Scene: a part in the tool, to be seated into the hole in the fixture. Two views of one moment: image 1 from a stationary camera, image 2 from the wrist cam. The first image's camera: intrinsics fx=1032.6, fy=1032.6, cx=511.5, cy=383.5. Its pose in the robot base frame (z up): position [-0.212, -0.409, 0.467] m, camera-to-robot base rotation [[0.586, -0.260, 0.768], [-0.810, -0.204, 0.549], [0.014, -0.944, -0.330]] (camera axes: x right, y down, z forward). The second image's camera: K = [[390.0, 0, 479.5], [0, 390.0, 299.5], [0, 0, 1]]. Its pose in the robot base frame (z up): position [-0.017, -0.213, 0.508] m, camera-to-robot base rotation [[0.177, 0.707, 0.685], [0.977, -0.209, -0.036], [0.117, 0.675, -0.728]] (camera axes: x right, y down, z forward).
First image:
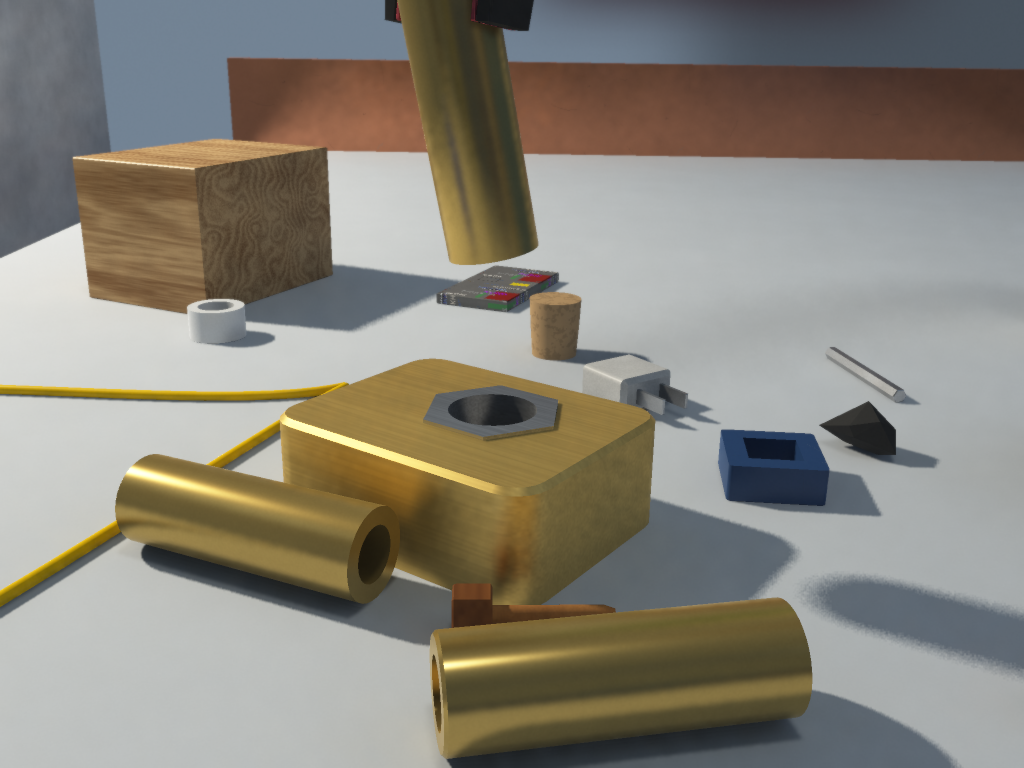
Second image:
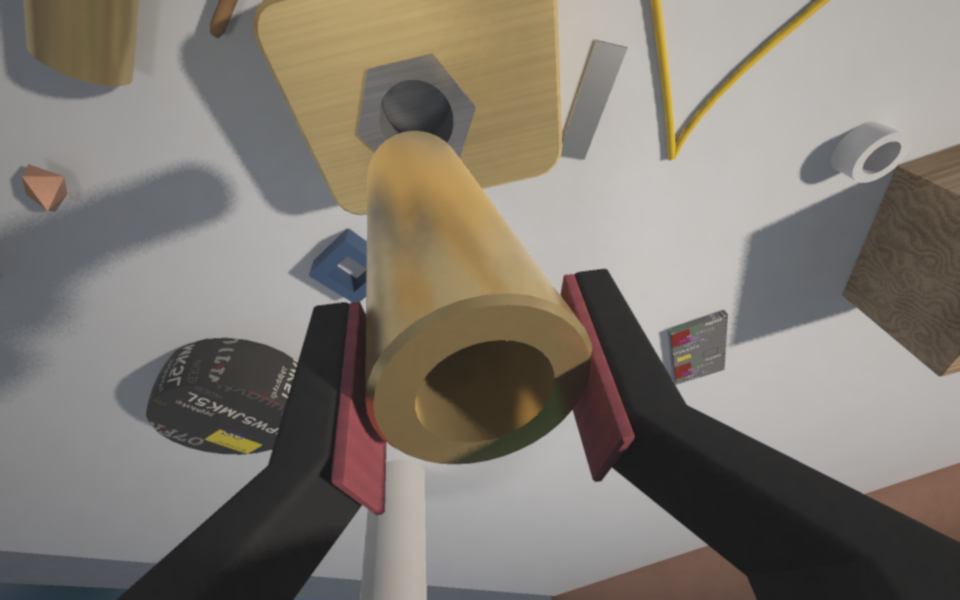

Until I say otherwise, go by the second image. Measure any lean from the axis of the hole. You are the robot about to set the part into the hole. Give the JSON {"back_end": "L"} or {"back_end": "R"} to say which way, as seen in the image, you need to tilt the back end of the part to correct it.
{"back_end": "L"}

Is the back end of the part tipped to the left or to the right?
right

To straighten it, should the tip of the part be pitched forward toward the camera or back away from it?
The tip should be pitched forward toward the camera.
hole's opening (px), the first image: [492, 409]
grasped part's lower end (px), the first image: [493, 251]
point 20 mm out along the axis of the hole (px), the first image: [493, 348]
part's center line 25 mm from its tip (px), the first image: [478, 168]
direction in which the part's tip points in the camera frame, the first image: [0.17, 0.92, 0.34]
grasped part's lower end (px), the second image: [417, 182]
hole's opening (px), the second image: [416, 121]
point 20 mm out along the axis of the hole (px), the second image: [416, 141]
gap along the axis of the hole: 50.2 mm
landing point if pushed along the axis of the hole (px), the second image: [417, 121]
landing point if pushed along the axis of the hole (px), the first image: [492, 409]
